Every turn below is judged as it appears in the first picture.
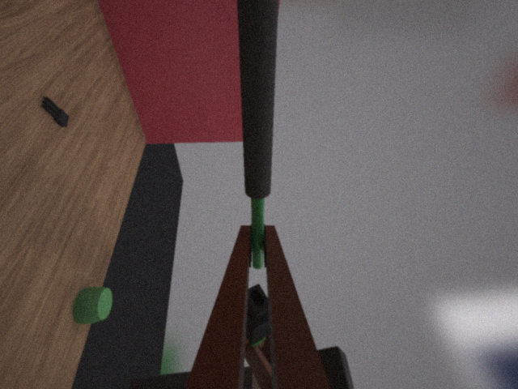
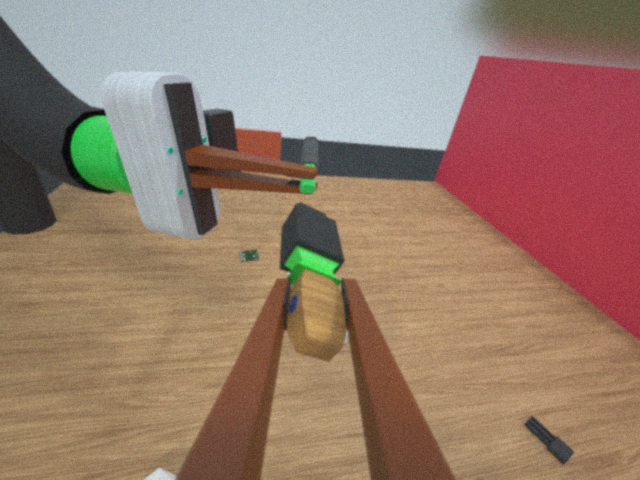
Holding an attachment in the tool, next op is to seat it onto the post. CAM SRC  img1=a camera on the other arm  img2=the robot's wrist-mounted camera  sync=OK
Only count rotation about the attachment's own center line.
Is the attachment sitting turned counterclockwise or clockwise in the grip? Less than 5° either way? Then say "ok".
Counterclockwise
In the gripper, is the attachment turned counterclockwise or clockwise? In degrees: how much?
30° counterclockwise
